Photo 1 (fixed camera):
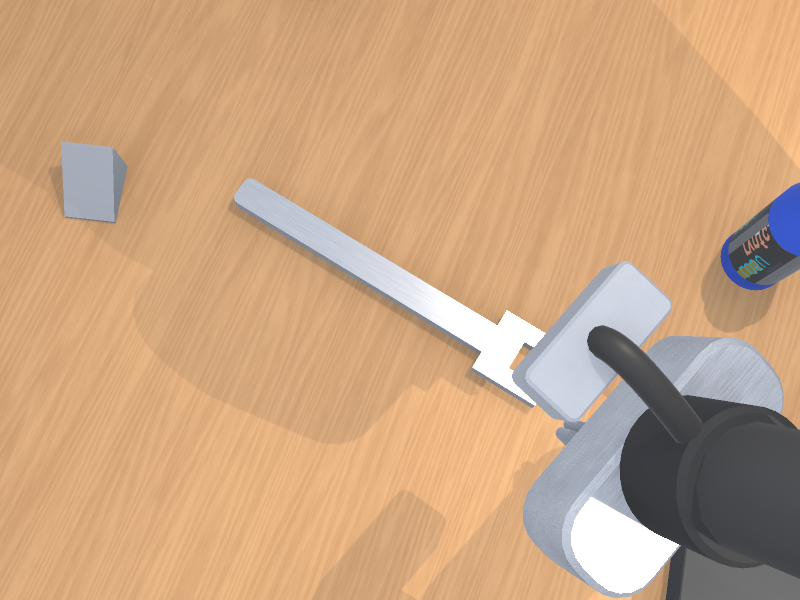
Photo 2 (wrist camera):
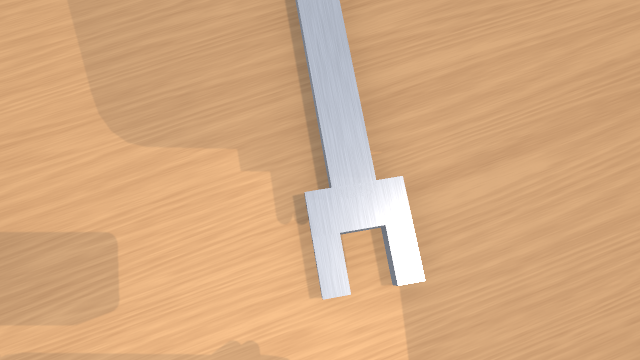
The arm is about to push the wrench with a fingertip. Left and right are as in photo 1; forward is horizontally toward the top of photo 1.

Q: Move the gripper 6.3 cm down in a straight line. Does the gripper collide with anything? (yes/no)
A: yes
